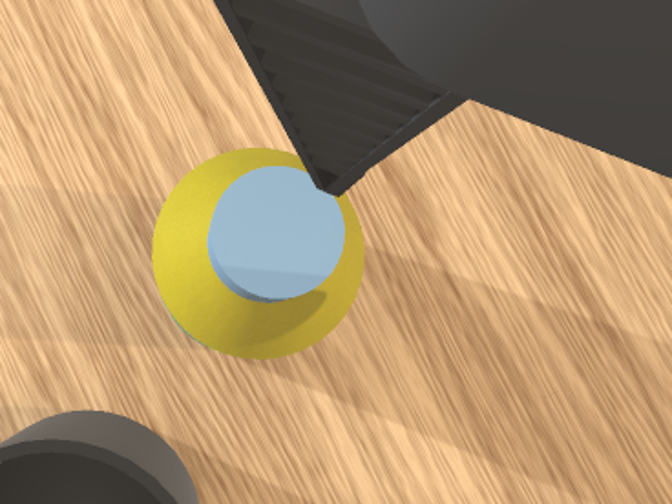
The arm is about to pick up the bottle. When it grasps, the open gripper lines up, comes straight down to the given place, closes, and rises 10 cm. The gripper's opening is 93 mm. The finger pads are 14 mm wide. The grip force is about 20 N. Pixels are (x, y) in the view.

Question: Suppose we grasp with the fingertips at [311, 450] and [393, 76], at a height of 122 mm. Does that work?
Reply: No.
